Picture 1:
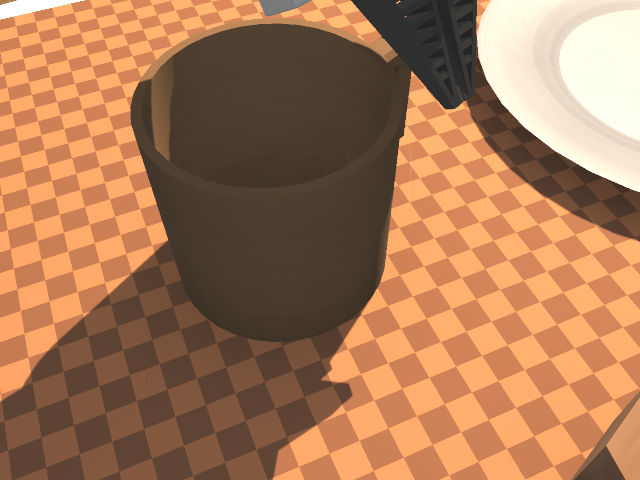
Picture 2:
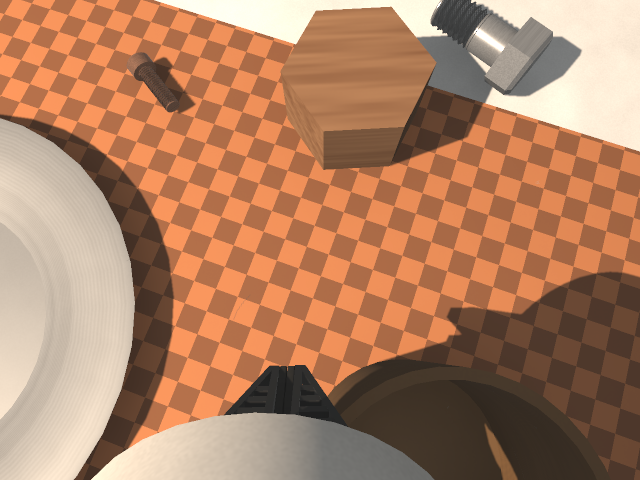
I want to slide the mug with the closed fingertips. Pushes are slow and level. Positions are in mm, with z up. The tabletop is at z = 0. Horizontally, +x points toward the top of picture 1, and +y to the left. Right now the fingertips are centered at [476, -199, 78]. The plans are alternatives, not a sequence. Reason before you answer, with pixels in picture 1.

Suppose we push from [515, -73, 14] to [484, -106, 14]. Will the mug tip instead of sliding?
Center of mass: [288, 188]
Path: [135, 161] to [203, 214]
The push is 14 mm up, and the edge of the base is 42 mm past the center of mass.
Tipping takes table friction over about 3.0, and most tables have less.
Answer: No.

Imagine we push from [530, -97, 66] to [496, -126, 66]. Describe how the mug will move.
Center of mass: [288, 188]
Path: [173, 39] to [241, 95]
Looking along the push, its line passes 1 mm right of the center of mass.
That leaves almost no lever to turn it.
Answer: It slides along with almost no turn.
